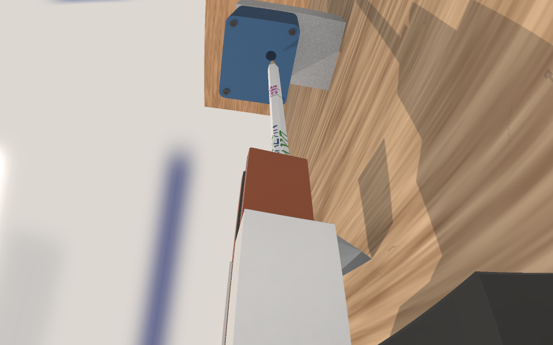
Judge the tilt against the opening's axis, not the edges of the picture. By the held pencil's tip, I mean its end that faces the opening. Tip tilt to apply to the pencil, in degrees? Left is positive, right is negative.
-4°
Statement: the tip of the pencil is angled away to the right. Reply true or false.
false
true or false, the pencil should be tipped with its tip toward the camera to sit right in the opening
false
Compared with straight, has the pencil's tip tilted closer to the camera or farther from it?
Closer to the camera.
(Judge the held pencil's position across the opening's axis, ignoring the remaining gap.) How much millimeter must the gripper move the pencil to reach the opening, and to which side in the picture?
1.3 mm to the left
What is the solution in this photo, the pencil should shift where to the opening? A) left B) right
A
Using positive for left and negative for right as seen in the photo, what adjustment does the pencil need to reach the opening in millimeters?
+1.3 mm
